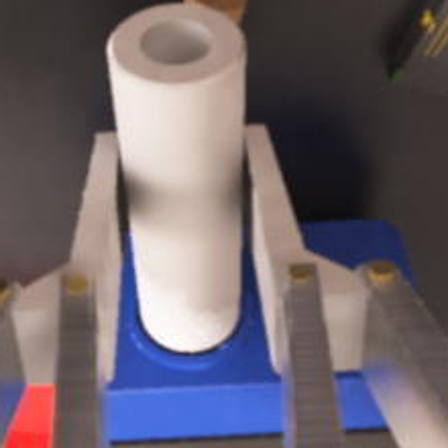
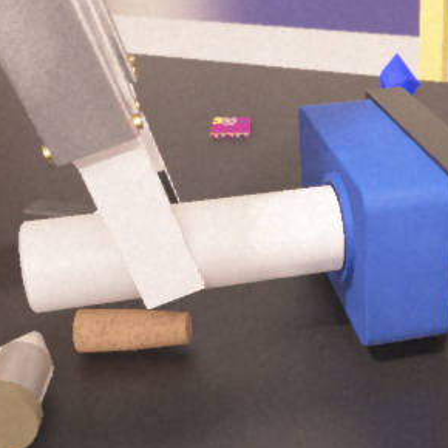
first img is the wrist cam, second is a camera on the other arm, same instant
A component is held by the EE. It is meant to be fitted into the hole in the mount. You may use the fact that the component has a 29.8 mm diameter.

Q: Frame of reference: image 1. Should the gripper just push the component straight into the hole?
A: Yes. It's lined up and straight, so guide it straight in.
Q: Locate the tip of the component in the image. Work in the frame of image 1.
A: x=190, y=306
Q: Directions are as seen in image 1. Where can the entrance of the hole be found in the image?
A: x=190, y=307
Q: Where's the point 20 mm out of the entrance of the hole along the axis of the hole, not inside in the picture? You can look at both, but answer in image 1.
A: x=188, y=268
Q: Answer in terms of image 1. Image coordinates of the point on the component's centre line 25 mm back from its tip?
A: x=187, y=257
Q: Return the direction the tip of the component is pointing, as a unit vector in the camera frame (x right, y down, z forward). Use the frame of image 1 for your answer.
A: [0.04, 0.72, 0.69]
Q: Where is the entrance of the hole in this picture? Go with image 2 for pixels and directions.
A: x=333, y=227
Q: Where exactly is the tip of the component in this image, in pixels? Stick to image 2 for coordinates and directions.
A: x=333, y=227
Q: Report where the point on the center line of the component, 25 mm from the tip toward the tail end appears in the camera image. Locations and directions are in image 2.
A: x=263, y=236
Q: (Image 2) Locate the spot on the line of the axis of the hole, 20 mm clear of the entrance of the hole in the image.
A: x=278, y=234
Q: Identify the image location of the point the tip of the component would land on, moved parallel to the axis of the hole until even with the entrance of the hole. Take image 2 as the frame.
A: x=333, y=227
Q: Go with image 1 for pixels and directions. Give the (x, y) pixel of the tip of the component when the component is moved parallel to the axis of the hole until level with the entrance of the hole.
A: x=190, y=307
